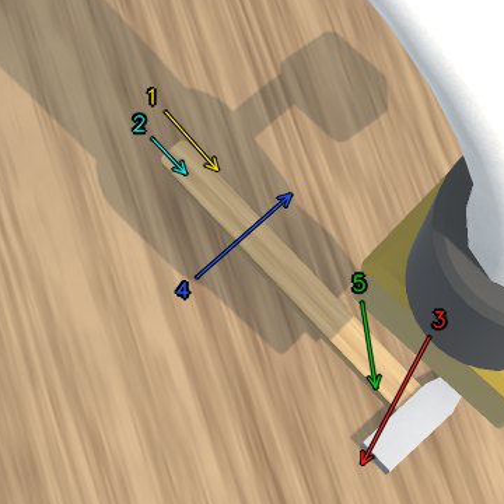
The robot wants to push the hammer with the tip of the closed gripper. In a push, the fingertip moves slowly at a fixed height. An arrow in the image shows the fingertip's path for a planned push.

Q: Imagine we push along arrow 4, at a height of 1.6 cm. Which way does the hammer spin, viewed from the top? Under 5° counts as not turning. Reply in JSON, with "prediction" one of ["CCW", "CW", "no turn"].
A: {"prediction": "CW"}
